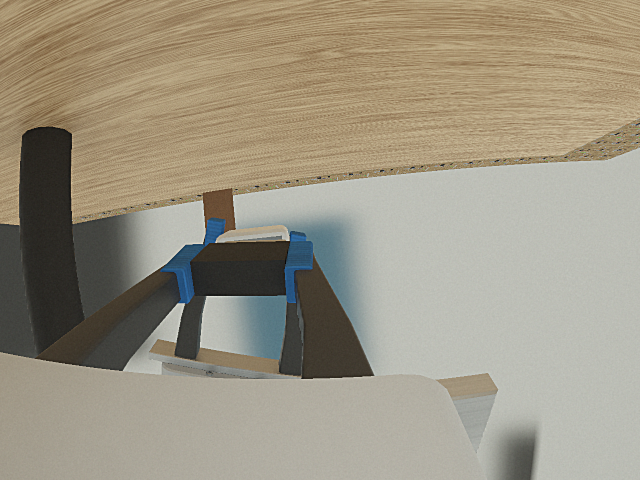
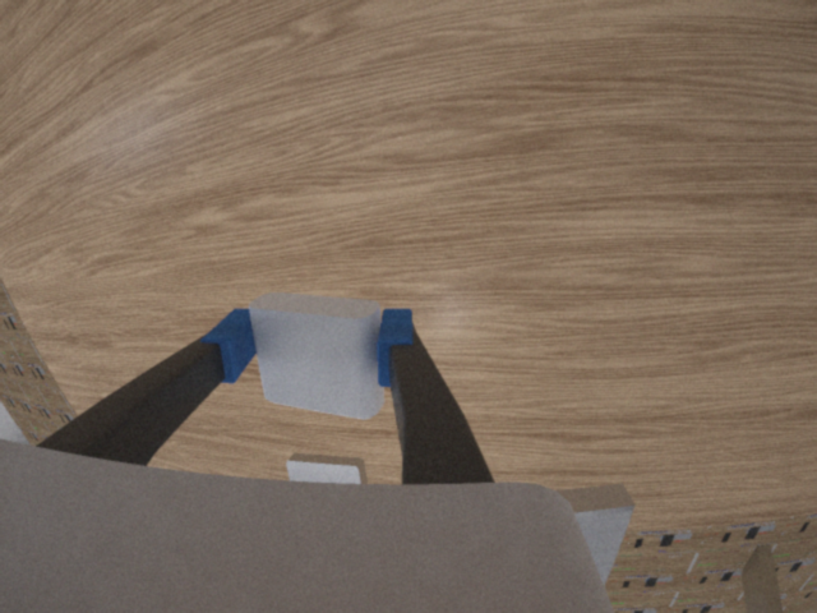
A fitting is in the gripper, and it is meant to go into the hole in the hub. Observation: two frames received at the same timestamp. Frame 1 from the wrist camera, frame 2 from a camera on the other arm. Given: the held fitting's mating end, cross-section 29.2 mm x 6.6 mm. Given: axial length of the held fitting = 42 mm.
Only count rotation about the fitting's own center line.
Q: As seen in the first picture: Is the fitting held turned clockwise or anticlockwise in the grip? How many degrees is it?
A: 0.0 deg
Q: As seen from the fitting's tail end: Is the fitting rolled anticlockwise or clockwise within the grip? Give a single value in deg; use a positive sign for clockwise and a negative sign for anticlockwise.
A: 0.0
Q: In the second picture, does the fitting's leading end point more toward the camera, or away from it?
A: Toward
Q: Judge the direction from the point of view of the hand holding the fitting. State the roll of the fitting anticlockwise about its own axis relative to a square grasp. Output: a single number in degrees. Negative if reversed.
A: 0.0
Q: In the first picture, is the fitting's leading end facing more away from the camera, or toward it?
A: Away
